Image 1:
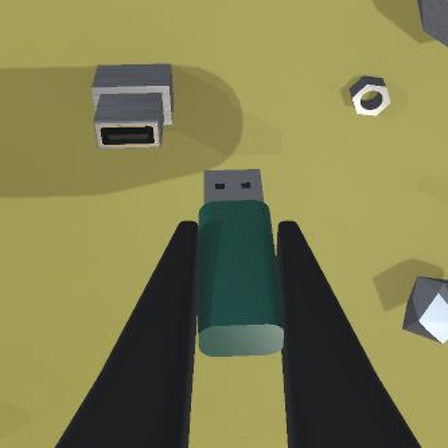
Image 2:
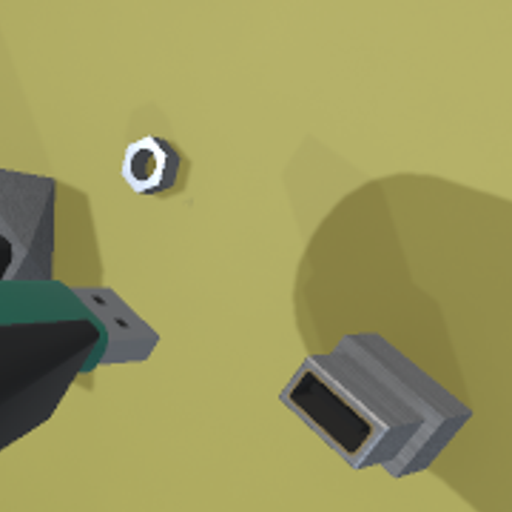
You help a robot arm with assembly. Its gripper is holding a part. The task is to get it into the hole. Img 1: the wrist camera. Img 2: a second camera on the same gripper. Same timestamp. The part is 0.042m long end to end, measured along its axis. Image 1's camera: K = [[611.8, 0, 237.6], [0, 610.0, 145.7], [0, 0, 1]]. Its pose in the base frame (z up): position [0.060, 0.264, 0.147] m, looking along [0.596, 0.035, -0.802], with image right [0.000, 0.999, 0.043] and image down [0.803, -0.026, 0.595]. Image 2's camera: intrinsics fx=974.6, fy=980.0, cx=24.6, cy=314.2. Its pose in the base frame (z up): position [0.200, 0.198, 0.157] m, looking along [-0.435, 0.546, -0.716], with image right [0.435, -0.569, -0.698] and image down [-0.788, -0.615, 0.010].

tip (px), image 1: (232, 177)
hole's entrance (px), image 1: (127, 135)
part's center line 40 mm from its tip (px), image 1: (241, 330)
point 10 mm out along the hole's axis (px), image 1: (123, 160)
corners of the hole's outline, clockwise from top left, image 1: (99, 127), (153, 126), (154, 143), (102, 144)
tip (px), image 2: (127, 323)
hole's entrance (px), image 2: (329, 412)
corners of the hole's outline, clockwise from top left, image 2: (308, 369), (374, 428), (352, 455), (288, 396)
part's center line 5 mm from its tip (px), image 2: (105, 324)
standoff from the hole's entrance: 20.3 mm
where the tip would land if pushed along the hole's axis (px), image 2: (206, 321)
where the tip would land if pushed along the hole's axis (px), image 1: (229, 124)
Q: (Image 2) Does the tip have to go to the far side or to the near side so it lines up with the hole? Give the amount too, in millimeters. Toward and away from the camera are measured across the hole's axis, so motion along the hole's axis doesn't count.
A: near side, 19.5 mm
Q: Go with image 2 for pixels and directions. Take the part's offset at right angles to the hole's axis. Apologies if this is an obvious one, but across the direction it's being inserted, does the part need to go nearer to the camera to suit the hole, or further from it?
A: nearer
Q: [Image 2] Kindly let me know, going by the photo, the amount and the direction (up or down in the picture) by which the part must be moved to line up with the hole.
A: Down, 15.4 mm
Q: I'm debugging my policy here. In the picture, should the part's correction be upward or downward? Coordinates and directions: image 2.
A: Downward
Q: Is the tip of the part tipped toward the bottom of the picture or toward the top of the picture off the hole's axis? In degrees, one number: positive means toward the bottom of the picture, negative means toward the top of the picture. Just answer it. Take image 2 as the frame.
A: -1
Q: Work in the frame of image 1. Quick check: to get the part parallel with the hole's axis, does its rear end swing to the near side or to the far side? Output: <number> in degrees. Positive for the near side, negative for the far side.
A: -1
